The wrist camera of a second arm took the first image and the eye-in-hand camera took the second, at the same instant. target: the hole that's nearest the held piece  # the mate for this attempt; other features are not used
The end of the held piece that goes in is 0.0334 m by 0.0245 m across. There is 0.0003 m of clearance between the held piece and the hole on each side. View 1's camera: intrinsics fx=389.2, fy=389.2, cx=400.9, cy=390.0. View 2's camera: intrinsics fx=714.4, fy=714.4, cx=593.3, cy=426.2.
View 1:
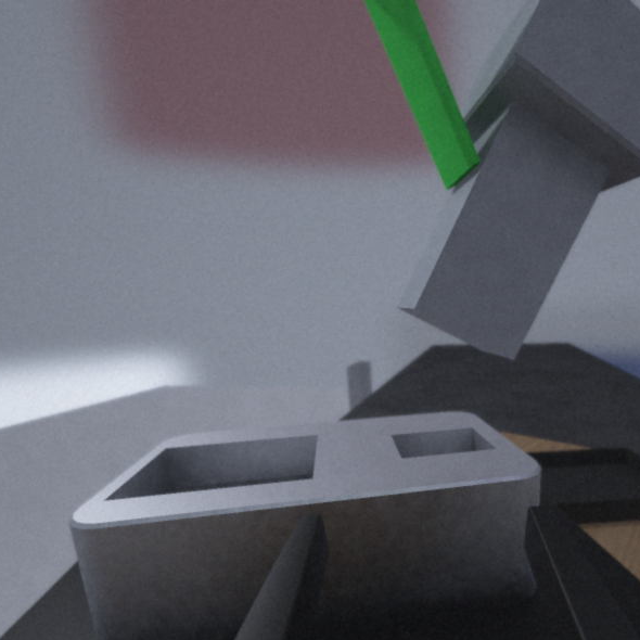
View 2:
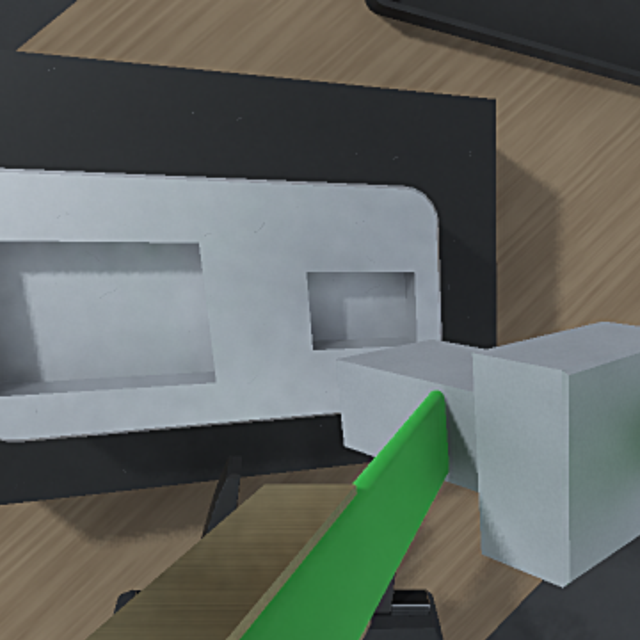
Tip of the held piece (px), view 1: (452, 332)
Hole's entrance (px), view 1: (440, 441)
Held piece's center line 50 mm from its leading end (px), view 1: (527, 178)
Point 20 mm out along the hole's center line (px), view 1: (439, 389)
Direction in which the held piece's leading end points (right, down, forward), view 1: [-0.43, 0.90, 0.11]
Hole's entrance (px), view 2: (364, 310)
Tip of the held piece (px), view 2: (389, 390)
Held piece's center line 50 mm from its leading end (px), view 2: (519, 423)
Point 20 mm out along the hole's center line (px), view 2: (374, 319)
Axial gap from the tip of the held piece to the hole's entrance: 41.8 mm
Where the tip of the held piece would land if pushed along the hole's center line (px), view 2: (366, 360)
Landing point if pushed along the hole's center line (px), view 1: (453, 458)

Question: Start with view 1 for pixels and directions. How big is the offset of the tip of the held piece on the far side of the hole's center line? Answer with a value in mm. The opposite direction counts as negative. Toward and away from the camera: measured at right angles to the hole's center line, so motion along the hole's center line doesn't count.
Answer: -16.4

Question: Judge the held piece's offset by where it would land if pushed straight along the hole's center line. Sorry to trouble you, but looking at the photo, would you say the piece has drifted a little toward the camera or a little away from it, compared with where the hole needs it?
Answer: toward

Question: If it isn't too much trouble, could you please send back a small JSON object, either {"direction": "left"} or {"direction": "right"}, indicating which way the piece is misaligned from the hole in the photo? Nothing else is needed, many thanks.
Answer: {"direction": "right"}

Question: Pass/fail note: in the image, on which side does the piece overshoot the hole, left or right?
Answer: Right

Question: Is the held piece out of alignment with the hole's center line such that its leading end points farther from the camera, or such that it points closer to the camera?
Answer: Closer

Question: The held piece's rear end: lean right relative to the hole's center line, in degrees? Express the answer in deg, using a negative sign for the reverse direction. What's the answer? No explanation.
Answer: 27

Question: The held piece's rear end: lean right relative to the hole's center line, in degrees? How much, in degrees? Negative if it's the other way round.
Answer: 27
